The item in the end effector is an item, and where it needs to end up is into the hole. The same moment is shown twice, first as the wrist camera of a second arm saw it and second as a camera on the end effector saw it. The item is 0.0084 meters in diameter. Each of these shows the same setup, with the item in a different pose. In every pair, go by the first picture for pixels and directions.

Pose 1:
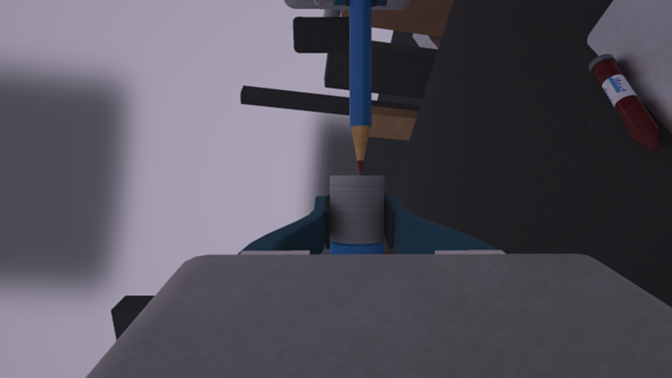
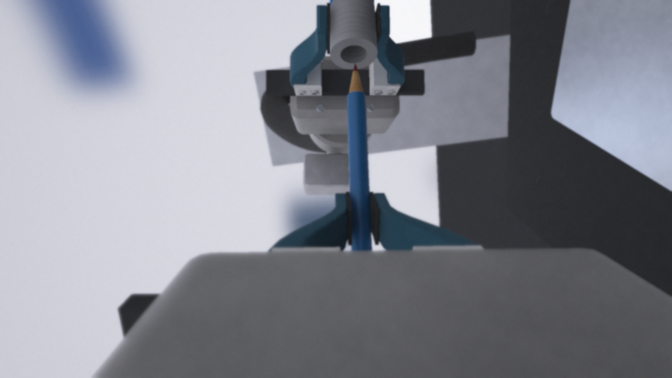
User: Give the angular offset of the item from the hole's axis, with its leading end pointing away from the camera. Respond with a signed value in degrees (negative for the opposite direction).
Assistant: 0.0
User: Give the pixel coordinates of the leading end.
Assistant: (360, 171)

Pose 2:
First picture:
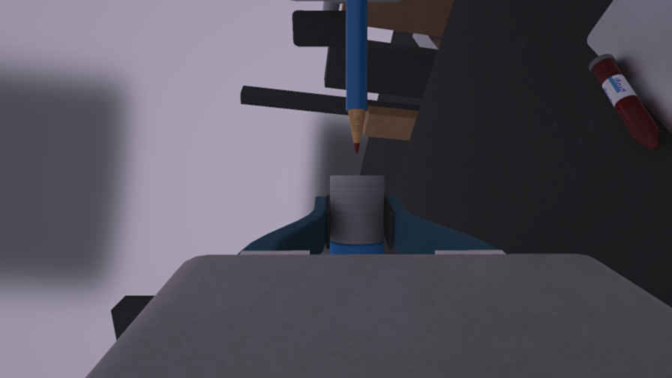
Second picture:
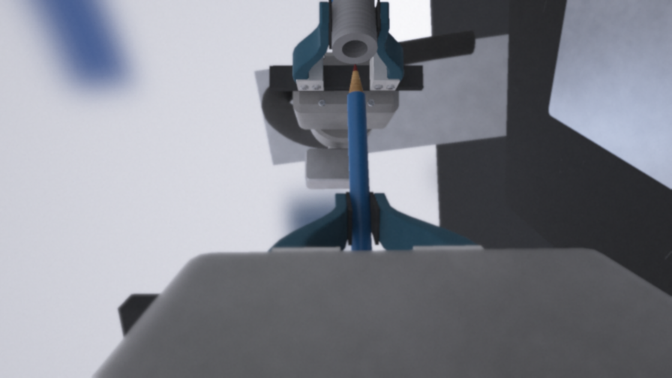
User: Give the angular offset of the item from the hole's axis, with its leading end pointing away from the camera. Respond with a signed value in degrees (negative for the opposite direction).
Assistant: 0.0
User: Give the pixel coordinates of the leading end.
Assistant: (356, 153)

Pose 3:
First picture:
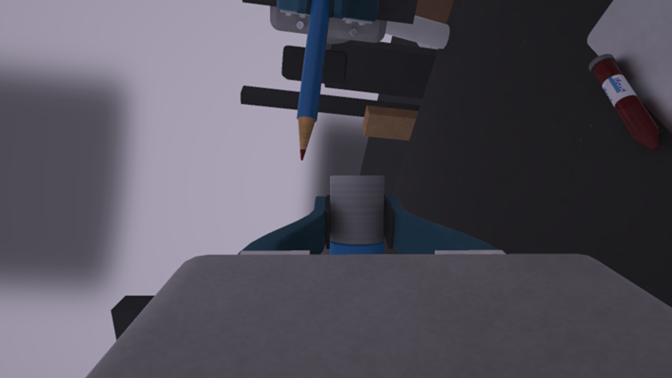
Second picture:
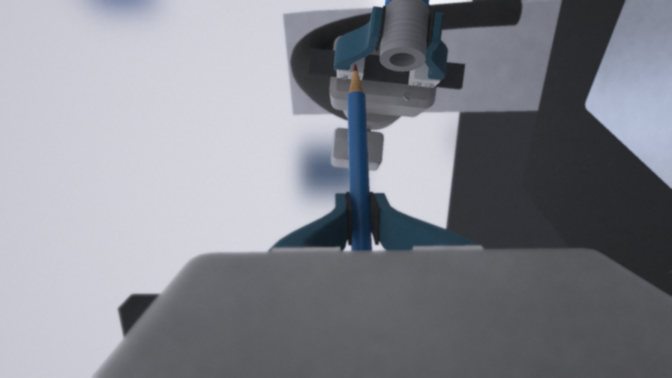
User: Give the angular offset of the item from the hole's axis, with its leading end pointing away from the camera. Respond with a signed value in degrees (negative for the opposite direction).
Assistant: -8.2
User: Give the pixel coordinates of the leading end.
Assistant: (301, 160)

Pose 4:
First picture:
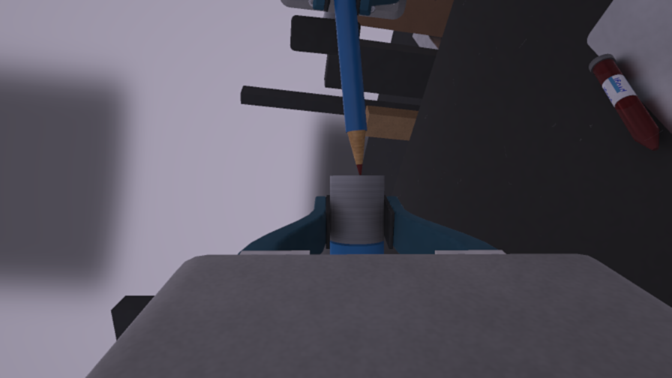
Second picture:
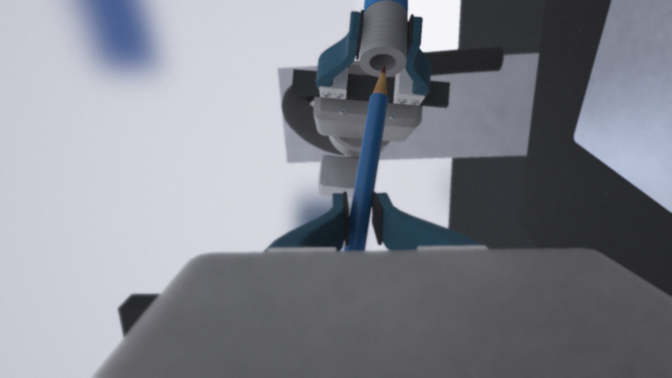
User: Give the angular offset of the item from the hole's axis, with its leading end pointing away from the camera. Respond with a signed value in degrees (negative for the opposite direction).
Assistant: 0.6
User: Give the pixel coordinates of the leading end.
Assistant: (360, 175)

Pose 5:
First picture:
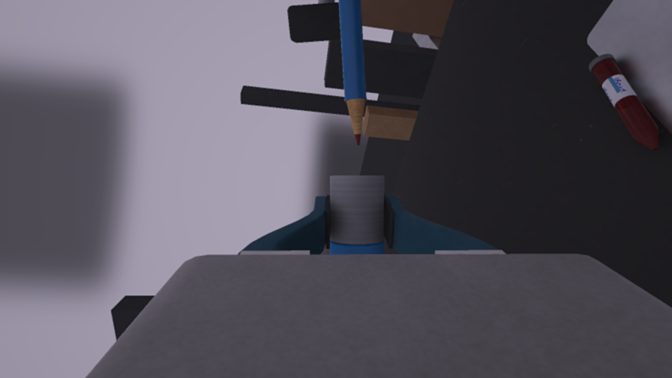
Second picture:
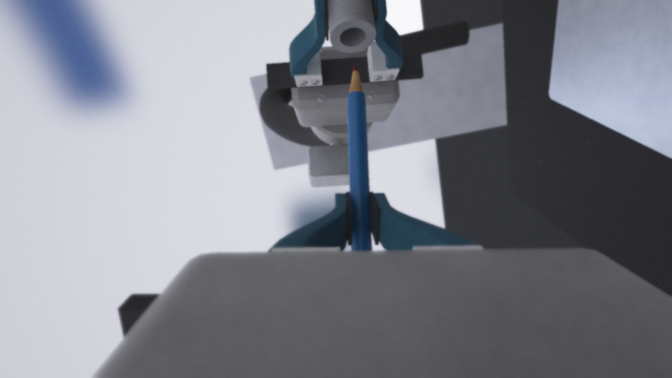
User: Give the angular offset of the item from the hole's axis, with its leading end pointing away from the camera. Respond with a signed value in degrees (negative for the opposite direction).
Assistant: 0.6
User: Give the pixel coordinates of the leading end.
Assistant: (358, 145)

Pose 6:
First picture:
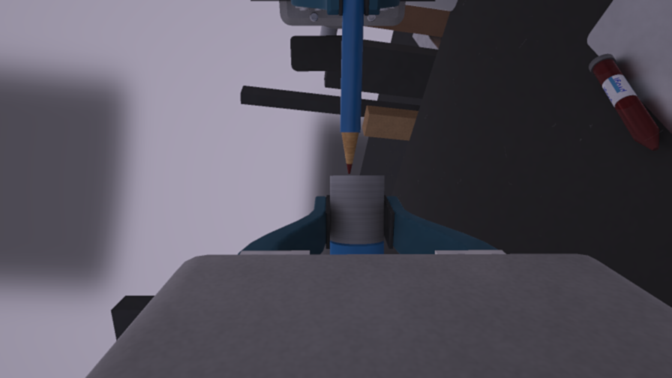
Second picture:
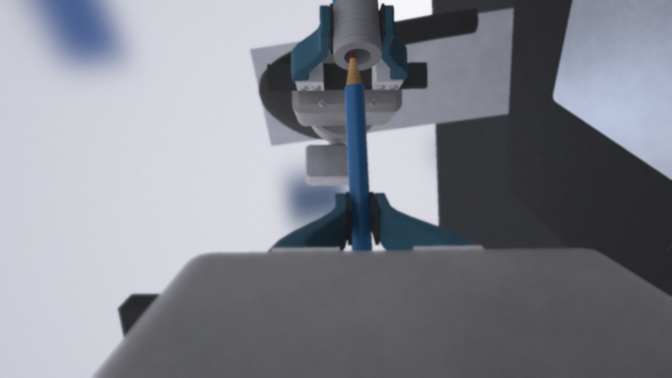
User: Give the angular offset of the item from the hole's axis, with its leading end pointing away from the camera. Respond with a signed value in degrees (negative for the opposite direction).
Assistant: 6.7
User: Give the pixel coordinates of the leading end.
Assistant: (349, 173)
